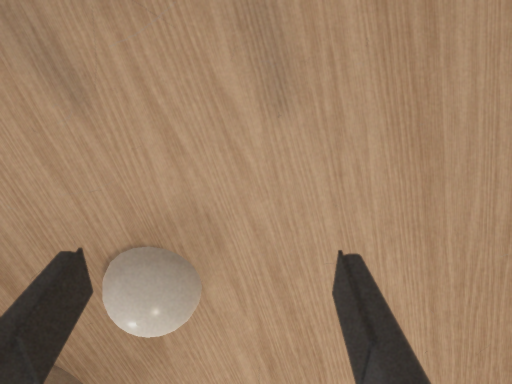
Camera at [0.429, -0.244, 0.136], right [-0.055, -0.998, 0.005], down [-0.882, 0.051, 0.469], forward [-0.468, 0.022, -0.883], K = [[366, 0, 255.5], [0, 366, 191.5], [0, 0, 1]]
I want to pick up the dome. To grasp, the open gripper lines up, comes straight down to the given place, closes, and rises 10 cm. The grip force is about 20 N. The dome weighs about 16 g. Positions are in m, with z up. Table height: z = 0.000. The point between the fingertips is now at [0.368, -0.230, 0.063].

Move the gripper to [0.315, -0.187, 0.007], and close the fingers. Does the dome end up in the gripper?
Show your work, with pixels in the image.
Open fingertips: [76, 284] and [213, 285]
Their height above the table: 0.007 m
Way in: clear.
The fingers overlap it by 0.017 m from their tips.
Width at the pads: 0.044 m
Once gripped, the pads press on it about 20° from head-on.
Weight: about 16 g
Center of mass: [149, 298], 0.006 m horizontally from the middle of where it's gripped
The pads can hold that.
Answer: Yes.

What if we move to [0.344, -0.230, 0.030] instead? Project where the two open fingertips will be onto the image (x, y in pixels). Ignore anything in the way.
[141, 263] and [314, 264]

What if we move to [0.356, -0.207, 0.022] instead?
[81, 226] and [250, 227]
